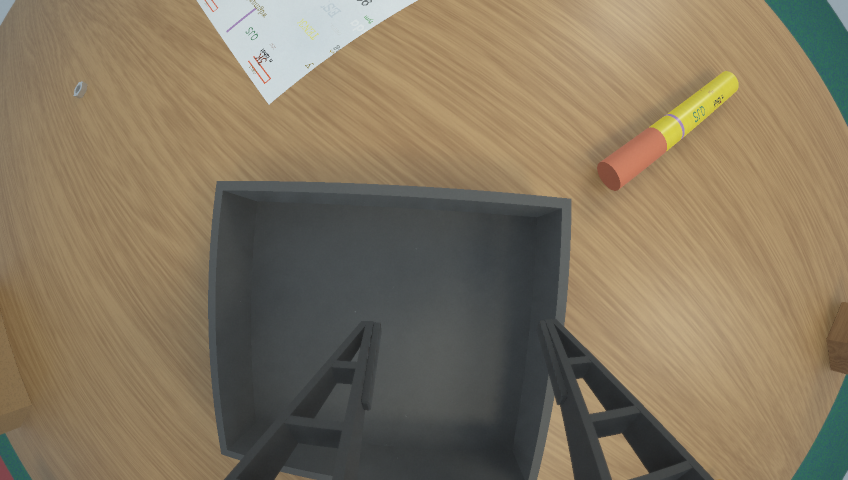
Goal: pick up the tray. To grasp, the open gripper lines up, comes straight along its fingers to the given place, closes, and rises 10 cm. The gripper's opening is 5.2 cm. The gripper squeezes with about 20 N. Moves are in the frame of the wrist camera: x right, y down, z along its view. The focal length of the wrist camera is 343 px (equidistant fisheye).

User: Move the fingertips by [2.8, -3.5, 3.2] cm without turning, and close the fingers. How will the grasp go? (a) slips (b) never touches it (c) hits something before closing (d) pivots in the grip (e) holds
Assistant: e

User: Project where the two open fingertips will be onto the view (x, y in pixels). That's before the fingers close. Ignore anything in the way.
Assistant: [459, 224] and [575, 225]

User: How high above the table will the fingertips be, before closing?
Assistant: 1.5 cm

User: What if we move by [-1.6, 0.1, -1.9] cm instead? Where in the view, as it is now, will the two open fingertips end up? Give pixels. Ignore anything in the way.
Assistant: [316, 345] and [502, 348]

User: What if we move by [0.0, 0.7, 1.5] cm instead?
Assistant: [386, 334] and [523, 332]
